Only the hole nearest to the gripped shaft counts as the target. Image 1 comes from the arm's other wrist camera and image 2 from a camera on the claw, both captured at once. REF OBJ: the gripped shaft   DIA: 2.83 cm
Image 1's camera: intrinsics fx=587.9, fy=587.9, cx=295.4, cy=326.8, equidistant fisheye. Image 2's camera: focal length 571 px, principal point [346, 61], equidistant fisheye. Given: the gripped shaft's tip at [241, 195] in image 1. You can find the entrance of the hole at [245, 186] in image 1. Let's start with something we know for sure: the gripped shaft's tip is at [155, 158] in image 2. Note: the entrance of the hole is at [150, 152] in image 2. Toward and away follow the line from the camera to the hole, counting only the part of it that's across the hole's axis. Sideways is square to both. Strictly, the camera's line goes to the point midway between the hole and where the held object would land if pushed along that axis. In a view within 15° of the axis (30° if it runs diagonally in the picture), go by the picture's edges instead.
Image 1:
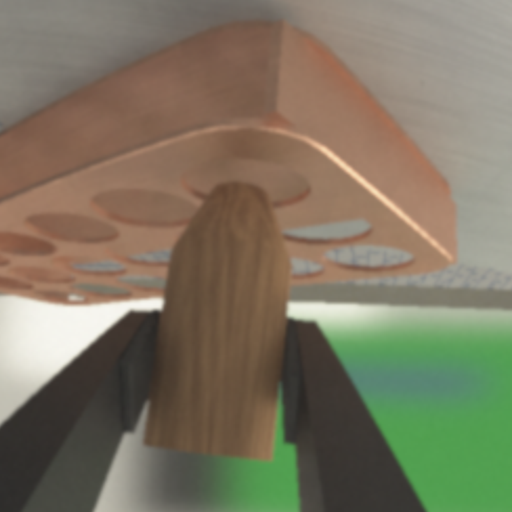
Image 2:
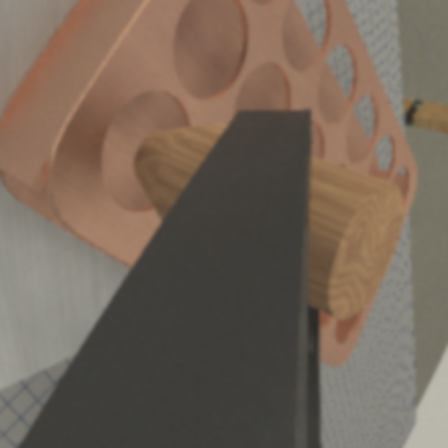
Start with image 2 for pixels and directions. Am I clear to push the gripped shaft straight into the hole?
No. Swing the gripped shaft's back end 5 deg toward the top of the picture, pivoting on its tip. Then push it straight in.
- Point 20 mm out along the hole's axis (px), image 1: [239, 265]
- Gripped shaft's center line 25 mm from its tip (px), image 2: [228, 193]
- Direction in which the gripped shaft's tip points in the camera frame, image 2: [-0.85, -0.20, 0.49]
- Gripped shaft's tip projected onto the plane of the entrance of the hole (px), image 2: [148, 156]
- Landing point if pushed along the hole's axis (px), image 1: [241, 185]

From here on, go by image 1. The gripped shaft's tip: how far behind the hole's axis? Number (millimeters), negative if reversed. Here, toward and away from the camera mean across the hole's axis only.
-1

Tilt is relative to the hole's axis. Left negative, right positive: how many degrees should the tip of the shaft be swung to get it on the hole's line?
-3°

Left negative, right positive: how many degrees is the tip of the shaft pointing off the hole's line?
3°
